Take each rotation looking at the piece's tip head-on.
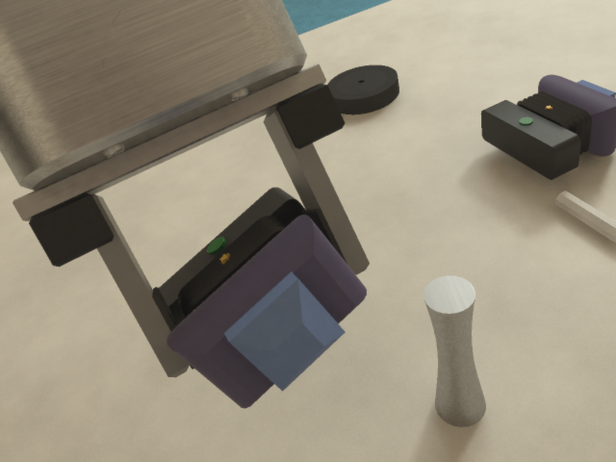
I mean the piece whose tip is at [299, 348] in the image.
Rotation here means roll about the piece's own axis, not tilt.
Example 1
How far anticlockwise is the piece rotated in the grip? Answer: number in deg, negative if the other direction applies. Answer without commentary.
16
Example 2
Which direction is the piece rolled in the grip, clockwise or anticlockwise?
Anticlockwise
